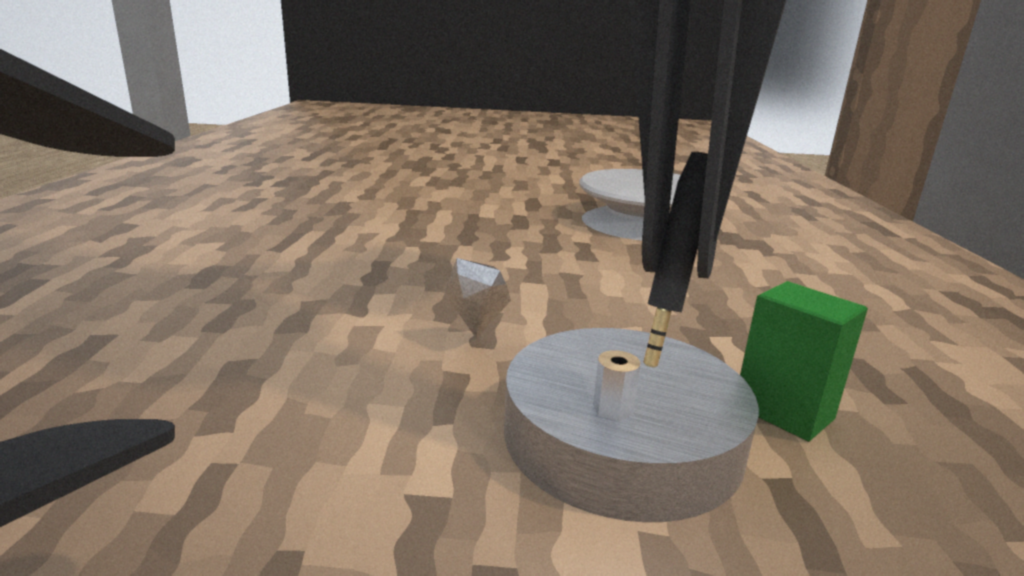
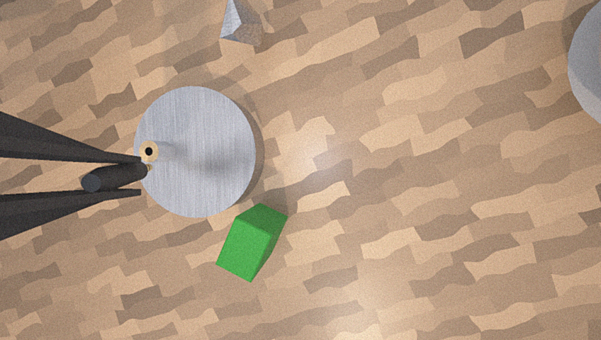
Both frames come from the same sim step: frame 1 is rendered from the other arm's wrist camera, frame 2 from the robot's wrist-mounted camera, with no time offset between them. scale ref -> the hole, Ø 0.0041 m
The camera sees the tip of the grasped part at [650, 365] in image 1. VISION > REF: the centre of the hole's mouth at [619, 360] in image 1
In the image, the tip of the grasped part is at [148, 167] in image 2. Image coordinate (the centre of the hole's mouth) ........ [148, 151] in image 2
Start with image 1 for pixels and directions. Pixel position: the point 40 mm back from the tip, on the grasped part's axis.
[692, 196]
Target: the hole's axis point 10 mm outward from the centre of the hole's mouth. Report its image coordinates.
[624, 322]
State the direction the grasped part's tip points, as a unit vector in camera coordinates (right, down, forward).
[-0.21, 0.97, 0.11]
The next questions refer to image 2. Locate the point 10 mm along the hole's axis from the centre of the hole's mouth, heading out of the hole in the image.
[133, 151]
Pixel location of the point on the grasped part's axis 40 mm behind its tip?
[107, 178]
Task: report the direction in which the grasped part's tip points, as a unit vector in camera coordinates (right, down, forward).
[-0.17, -0.12, 0.98]
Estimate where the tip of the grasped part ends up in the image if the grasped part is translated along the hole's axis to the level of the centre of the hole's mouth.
[149, 167]
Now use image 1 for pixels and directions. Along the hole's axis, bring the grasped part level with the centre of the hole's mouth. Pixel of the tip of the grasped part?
[649, 367]
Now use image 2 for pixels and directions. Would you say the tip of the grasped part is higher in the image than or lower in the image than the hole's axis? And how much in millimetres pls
Lower, 7.3 mm
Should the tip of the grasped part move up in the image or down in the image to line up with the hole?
Up
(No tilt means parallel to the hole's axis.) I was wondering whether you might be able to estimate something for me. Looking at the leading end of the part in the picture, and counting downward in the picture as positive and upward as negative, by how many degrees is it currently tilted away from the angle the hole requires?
-3°
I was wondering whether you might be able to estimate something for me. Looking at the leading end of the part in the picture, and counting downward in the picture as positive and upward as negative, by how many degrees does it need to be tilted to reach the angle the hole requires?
+3°
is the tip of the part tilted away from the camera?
yes
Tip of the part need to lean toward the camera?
Yes
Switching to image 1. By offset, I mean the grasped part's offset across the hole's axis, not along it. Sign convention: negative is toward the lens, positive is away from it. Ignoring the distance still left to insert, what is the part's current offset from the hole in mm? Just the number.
-1.1
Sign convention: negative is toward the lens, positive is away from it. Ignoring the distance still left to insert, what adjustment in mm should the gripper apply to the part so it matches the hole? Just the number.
1.1
